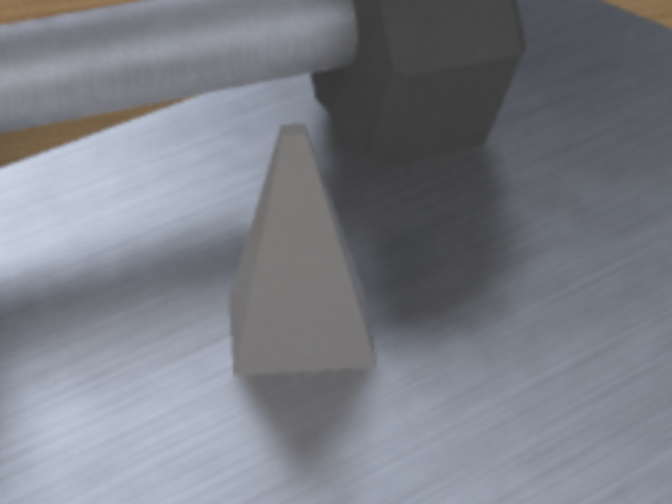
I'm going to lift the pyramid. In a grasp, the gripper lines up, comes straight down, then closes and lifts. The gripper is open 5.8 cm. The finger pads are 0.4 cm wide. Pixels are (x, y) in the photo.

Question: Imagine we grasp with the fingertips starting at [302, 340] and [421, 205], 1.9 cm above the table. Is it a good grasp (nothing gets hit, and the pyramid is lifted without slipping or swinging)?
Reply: No.
